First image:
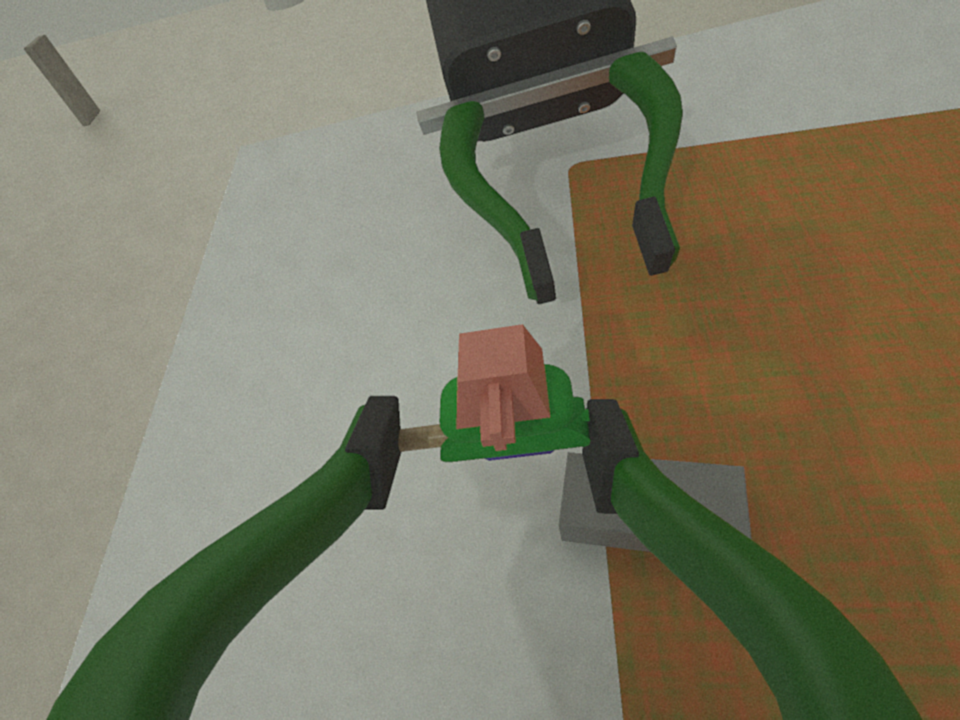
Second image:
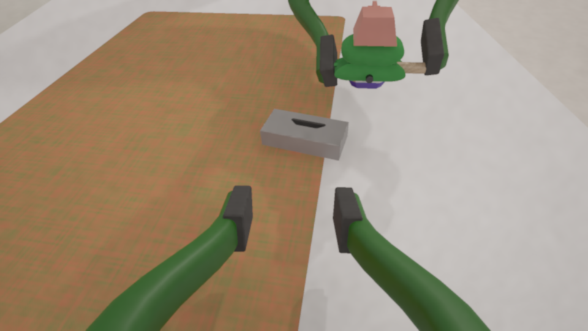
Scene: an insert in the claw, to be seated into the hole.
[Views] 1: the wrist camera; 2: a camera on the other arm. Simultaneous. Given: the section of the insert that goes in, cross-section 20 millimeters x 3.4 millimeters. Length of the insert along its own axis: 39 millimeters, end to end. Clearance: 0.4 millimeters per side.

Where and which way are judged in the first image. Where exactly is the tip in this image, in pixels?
[519, 452]
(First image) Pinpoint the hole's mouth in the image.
[647, 502]
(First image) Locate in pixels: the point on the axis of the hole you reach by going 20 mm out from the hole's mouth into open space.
[650, 467]
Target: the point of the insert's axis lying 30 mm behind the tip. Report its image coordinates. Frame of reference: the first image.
[499, 379]
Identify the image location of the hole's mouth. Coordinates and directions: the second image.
[307, 123]
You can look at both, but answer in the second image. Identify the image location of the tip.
[366, 87]
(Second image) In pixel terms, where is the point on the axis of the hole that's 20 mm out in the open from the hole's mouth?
[307, 96]
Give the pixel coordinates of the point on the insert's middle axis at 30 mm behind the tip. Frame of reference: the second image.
[374, 31]
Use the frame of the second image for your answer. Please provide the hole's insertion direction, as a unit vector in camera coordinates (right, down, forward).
[0.04, 0.69, 0.72]
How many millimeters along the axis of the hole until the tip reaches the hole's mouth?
29 mm
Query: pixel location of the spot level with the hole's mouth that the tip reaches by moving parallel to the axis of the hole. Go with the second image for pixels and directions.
[360, 129]
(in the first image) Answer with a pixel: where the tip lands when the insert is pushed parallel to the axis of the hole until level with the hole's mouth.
[533, 503]
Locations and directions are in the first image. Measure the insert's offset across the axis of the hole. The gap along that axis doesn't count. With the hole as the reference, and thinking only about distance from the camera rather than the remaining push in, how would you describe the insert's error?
Further from the camera than the target
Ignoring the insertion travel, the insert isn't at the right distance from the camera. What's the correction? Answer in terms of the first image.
Bring it closer to the camera.
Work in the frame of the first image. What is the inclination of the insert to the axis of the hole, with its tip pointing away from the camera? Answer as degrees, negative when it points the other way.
0
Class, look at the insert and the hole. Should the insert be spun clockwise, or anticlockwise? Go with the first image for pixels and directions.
clockwise
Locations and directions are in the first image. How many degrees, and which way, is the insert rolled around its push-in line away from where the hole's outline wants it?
13° counterclockwise.
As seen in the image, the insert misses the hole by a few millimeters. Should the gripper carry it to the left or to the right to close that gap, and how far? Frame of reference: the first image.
To the right, 32 mm
